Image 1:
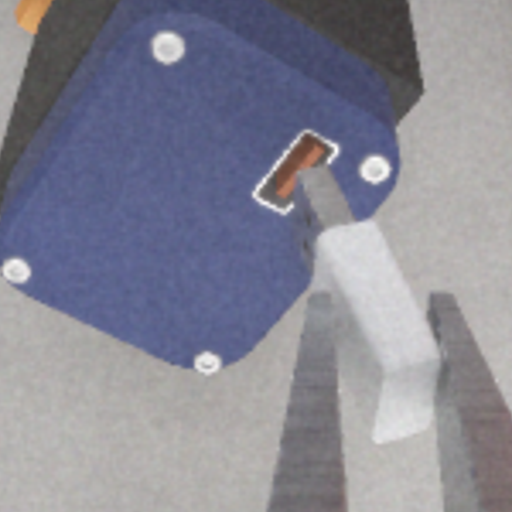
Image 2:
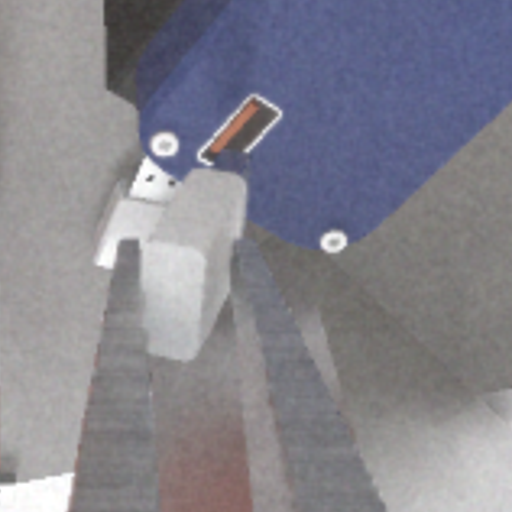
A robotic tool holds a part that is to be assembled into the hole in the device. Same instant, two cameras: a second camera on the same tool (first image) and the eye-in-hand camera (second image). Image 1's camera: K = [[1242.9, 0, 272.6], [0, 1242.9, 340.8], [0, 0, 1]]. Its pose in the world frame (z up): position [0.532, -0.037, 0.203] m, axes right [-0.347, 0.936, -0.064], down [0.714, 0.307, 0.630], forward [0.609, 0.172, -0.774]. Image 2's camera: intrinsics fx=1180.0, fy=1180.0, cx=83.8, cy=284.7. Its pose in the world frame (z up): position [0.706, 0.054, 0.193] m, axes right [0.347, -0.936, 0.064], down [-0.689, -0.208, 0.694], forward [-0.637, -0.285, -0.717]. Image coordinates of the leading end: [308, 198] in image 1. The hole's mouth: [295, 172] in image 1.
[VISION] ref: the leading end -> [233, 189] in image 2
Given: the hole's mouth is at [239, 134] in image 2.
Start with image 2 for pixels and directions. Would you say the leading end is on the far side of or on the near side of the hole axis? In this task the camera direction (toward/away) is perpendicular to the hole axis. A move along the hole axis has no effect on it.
far side
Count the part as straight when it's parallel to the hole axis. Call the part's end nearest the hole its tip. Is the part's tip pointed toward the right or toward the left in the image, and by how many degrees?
Toward the right, 16°
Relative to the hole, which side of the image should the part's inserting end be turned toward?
Left
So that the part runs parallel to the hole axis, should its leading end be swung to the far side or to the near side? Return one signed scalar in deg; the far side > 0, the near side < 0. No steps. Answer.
-16
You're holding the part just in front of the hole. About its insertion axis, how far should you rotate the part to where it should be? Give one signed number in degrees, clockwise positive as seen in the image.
+34°
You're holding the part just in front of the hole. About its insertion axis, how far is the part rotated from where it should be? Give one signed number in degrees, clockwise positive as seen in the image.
-34°
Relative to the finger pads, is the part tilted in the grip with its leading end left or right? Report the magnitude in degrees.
19 deg right
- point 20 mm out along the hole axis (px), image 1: [297, 261]
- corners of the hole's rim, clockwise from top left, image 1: [305, 130], [337, 148], [284, 212], [254, 195]
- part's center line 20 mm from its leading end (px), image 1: [364, 313]
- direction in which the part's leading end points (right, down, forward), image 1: [-0.32, -0.76, 0.56]
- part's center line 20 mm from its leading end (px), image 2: [198, 251]
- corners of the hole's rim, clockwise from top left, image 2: [252, 95], [280, 112], [226, 171], [198, 156]
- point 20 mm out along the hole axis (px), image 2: [253, 219]
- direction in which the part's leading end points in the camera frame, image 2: [0.32, -0.46, 0.82]
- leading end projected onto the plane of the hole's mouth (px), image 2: [226, 149]
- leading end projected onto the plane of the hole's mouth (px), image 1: [307, 156]
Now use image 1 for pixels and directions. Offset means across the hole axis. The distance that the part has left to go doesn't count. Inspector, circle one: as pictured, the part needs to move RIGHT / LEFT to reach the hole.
Left
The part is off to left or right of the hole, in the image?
Right
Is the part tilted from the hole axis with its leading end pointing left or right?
left
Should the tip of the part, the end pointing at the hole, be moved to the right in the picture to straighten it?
Yes
